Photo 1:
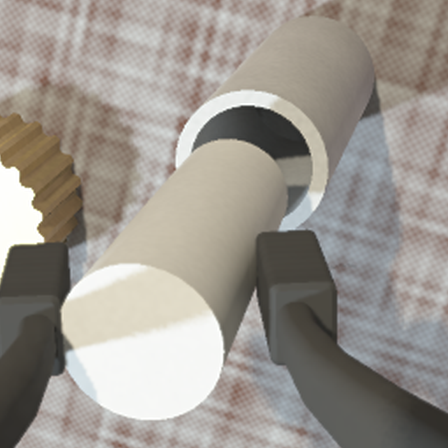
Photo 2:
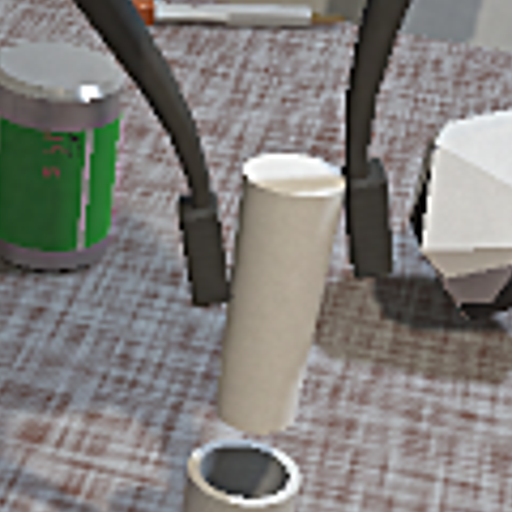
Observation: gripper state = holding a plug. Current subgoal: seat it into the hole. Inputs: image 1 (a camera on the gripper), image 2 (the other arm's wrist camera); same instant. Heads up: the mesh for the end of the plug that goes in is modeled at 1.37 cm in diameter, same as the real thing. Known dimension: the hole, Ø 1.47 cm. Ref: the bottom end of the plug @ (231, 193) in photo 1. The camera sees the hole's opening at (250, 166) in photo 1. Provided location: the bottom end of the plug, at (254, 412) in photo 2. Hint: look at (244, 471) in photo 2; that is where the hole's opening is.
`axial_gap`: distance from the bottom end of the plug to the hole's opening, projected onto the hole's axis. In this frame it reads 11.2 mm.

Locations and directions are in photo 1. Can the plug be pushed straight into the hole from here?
Yes. It's lined up and straight, so push it straight in.
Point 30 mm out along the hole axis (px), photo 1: (190, 252)
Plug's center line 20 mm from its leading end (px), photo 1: (189, 262)
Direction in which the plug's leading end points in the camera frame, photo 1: [0.27, -0.35, 0.90]
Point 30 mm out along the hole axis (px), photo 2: (274, 303)
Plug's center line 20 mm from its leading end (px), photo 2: (275, 294)
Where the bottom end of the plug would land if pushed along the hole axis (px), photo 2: (244, 471)
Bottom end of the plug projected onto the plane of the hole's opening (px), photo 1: (250, 165)
